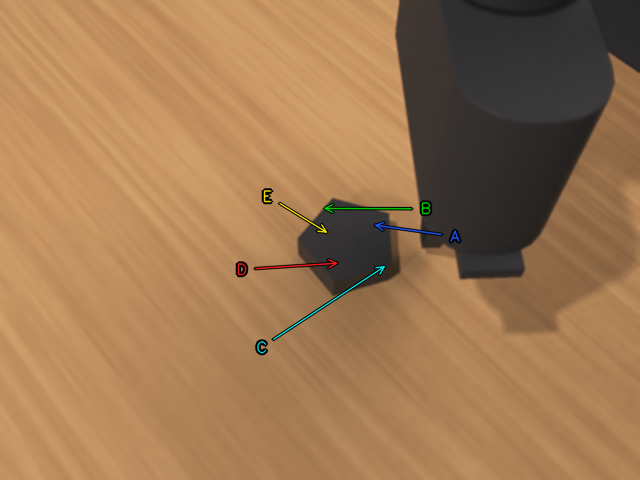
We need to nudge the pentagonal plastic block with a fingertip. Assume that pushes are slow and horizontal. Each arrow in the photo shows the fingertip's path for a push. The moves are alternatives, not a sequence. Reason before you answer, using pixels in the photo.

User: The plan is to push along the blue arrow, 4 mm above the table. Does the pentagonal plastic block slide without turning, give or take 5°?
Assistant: Center of mass: (348, 246)
Path: (441, 234) to (375, 225)
Looking along the push, its line passes 14 mm right of the center of mass.
Pushing on the right turns it counterclockwise.
Answer: No.

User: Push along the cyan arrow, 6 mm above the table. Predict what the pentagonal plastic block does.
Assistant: Center of mass: (348, 246)
Path: (273, 339) to (384, 266)
Looking along the push, its line passes 17 mm right of the center of mass.
Pushing on the right turns it counterclockwise.
Answer: It slides, and turns counterclockwise by about 45° (seen from above).
